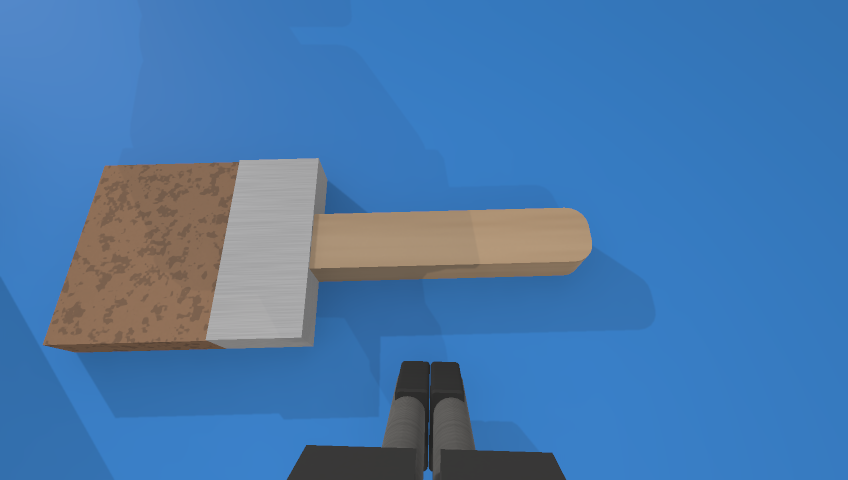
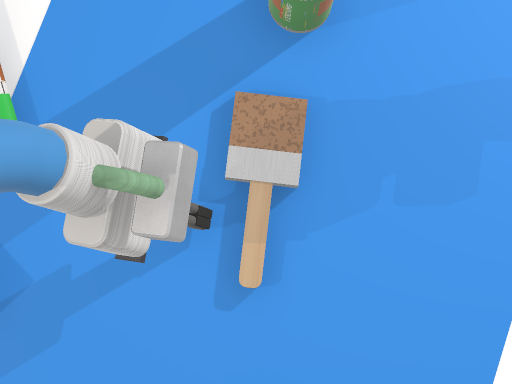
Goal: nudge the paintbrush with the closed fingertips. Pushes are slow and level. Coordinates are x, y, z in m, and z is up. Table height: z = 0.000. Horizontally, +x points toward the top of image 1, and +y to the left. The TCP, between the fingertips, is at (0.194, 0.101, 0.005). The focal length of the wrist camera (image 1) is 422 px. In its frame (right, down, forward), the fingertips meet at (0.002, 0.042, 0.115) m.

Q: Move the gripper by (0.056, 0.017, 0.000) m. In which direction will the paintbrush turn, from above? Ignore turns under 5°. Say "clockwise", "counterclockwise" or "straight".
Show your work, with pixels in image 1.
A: The push goes from (429, 395) to (375, 213).
In image 1, it goes mostly up.
The center of mass is at (284, 249).
The push's line passes right of the center of mass.
Pushing up, right of the center of mass, turns it counterclockwise.
Answer: counterclockwise
